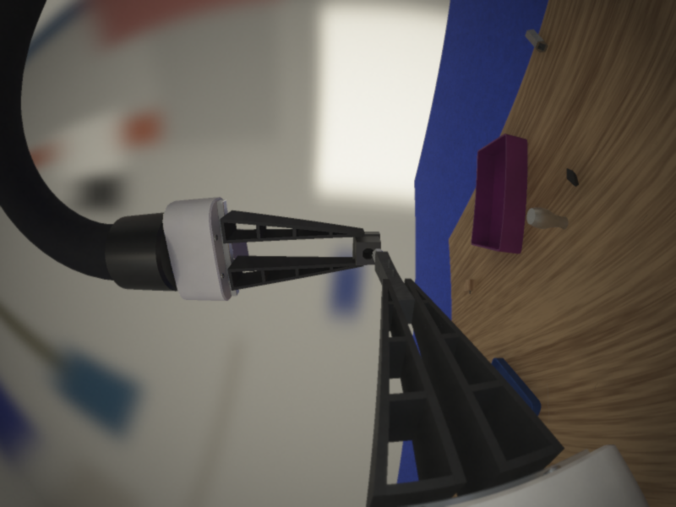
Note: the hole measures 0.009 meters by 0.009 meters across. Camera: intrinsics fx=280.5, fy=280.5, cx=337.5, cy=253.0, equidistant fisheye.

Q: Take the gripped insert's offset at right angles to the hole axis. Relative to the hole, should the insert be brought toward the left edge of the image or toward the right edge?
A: It should be brought toward the left edge.
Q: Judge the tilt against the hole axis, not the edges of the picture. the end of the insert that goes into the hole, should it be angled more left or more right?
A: right
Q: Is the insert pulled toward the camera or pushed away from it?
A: pulled
